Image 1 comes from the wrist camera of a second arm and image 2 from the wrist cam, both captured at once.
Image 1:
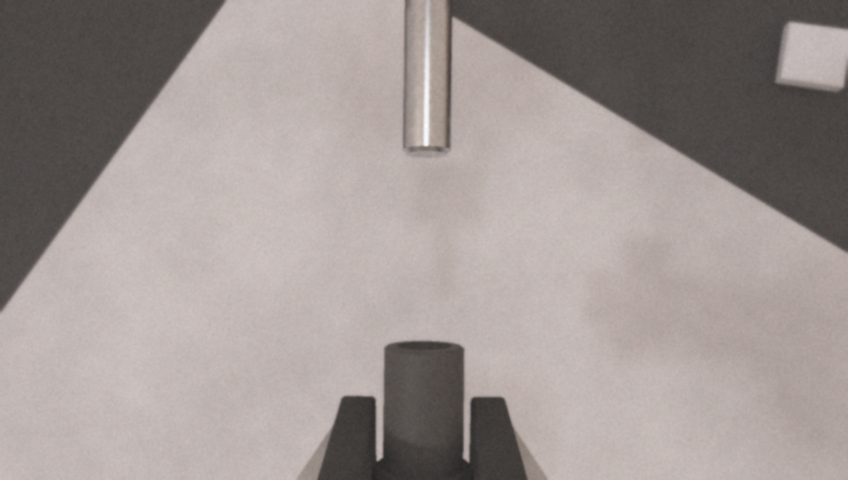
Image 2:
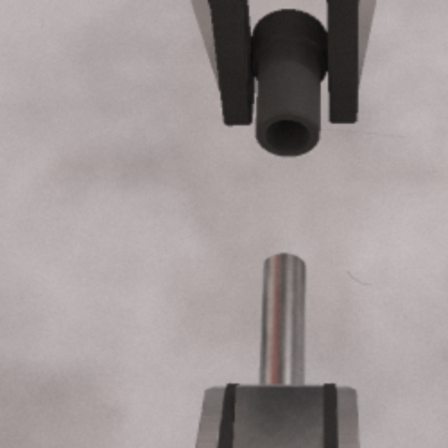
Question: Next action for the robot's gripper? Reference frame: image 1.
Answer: It's lined up and straight, so slide it straight in.
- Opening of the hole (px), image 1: [424, 345]
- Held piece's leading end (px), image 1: [426, 154]
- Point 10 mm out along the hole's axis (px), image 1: [425, 275]
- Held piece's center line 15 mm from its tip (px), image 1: [427, 50]
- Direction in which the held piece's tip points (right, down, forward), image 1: [-0.01, 1.00, -0.03]
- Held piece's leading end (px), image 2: [284, 263]
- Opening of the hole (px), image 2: [287, 136]
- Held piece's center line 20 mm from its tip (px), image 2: [282, 371]
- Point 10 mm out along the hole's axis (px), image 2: [286, 180]
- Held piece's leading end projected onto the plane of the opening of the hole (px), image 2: [287, 136]
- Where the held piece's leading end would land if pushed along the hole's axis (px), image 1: [424, 345]
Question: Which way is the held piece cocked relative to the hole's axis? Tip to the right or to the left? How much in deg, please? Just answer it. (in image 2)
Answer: 0°
